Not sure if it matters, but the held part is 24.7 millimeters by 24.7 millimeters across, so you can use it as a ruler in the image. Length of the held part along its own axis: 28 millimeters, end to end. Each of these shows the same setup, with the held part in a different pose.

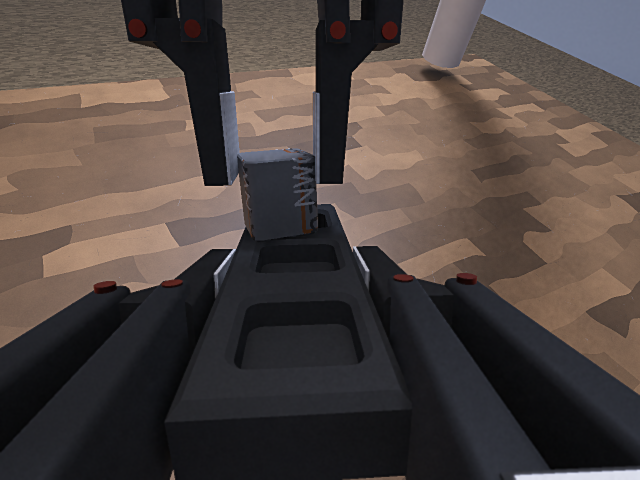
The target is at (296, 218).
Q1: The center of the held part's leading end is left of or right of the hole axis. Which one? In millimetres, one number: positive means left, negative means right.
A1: 6.9
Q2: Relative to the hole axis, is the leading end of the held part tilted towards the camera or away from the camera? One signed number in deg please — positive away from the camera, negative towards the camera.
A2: 2
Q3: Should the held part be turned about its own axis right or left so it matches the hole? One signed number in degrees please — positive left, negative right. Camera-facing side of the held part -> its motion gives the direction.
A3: 16
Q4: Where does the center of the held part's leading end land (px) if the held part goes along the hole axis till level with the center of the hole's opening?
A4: (280, 229)
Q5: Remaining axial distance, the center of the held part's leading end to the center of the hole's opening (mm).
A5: 0.8 mm

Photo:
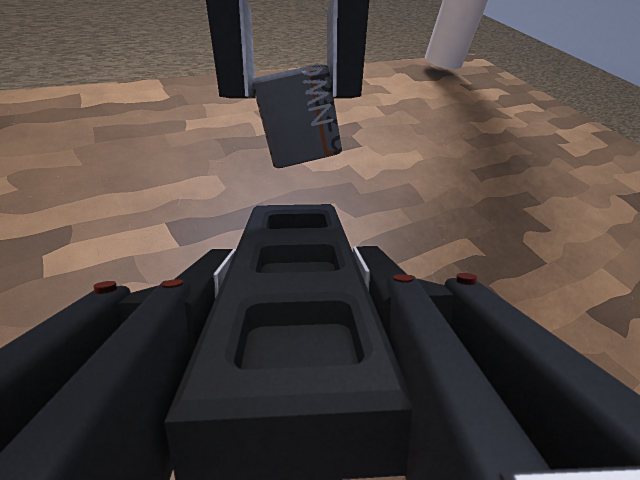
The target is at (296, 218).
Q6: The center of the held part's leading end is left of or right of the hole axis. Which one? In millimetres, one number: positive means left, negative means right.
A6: -3.7
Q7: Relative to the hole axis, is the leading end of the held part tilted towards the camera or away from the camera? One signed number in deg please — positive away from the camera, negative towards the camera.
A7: 8
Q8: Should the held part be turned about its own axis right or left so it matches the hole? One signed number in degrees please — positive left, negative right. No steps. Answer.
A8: 5
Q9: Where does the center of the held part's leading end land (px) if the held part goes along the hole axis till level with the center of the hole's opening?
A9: (306, 227)
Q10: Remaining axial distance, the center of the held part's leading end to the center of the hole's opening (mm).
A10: 28.6 mm

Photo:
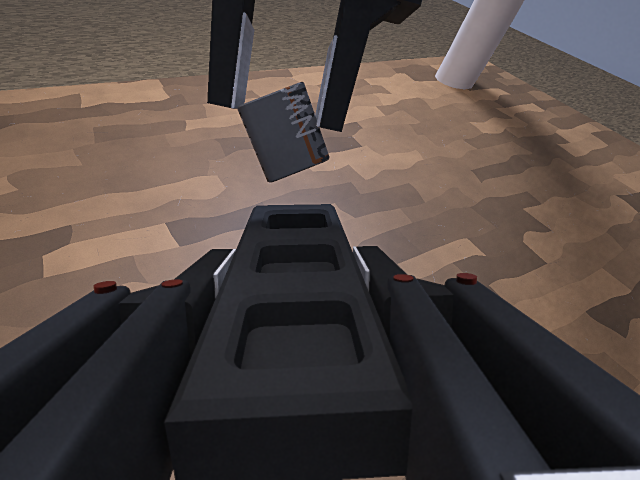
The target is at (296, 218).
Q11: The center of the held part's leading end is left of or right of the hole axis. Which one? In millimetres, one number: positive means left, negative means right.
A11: -0.4
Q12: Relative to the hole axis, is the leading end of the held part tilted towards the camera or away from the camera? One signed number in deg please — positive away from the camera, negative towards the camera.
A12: 1
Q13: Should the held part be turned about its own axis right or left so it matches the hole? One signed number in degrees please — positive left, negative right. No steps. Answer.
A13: 6
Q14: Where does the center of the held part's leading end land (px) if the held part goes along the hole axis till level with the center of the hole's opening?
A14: (297, 222)
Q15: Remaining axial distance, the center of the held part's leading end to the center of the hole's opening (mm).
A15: 22.5 mm

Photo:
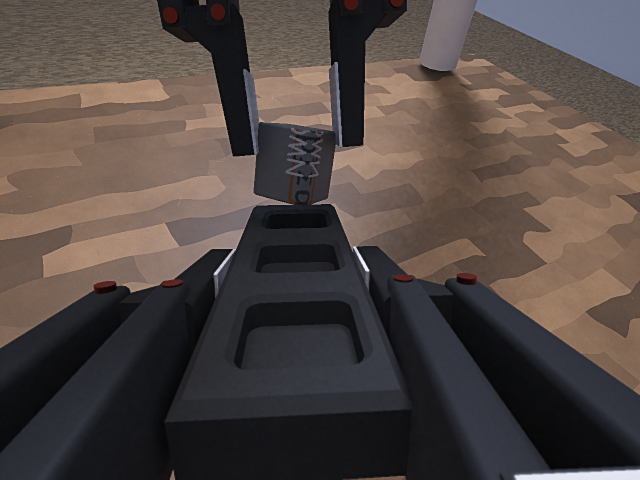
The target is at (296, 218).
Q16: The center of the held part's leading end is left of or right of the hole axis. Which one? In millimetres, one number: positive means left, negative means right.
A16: 1.9
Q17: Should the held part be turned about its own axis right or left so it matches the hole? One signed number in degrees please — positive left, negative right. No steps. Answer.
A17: -30
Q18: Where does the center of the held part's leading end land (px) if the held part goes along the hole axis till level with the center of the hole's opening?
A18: (292, 218)
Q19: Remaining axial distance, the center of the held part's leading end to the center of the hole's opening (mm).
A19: 9.7 mm

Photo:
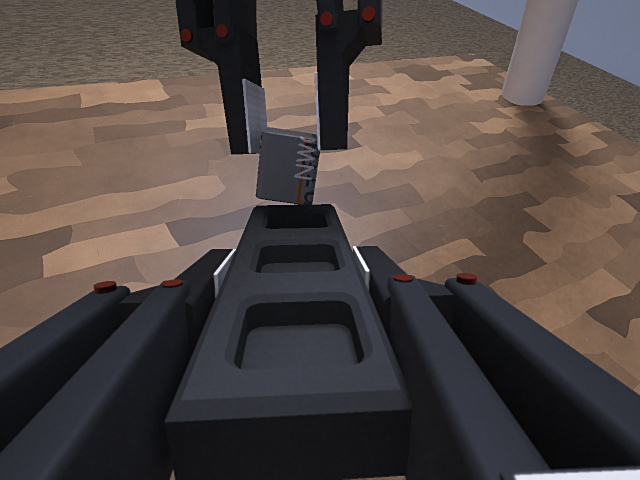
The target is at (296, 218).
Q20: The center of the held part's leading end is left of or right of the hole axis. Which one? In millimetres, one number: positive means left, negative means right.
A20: 4.8
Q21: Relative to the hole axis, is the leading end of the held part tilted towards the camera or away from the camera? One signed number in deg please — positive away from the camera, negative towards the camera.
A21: 1
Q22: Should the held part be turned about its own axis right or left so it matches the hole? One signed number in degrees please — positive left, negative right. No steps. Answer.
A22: -2
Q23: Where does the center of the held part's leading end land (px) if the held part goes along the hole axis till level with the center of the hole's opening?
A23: (285, 210)
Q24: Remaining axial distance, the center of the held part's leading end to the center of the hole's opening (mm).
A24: 6.9 mm

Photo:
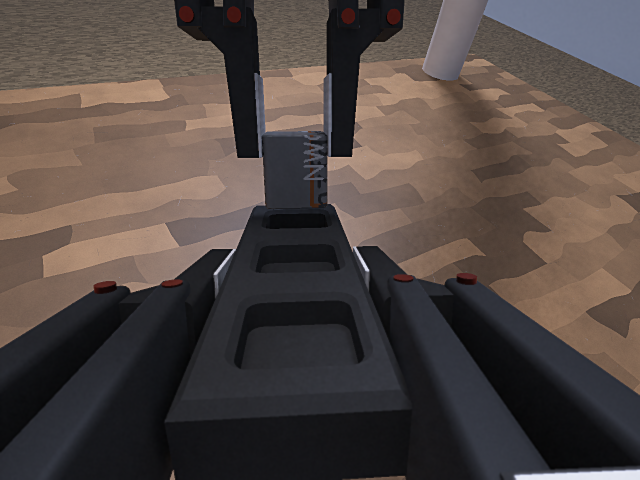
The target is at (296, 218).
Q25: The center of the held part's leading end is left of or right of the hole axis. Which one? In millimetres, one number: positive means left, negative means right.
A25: 0.0
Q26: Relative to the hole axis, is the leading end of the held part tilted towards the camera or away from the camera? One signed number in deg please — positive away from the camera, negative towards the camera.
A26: 0
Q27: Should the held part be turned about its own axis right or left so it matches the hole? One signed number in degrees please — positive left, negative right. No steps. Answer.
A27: 0
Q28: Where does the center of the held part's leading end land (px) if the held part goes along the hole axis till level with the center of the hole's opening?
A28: (296, 218)
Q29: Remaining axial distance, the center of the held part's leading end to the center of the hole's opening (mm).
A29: 7.2 mm

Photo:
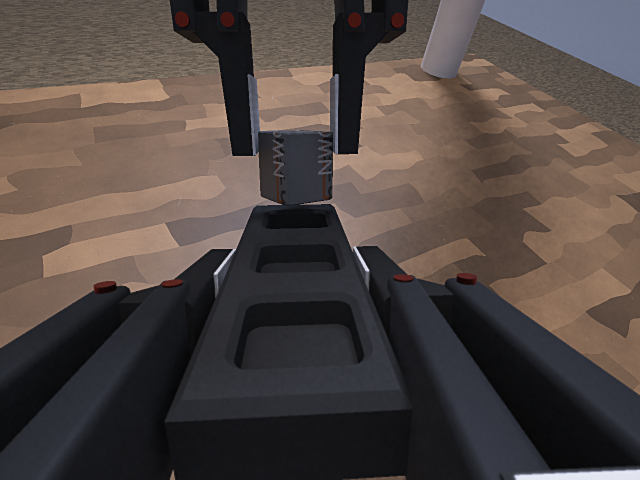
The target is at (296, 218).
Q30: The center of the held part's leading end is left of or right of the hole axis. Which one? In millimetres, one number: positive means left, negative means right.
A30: 0.1
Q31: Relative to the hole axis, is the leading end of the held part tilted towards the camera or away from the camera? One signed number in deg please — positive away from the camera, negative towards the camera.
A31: -1
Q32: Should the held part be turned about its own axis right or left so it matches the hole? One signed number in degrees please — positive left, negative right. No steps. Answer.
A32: 32
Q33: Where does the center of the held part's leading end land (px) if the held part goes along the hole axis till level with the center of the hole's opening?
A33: (296, 214)
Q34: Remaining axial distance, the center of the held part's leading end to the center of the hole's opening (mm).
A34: 7.4 mm
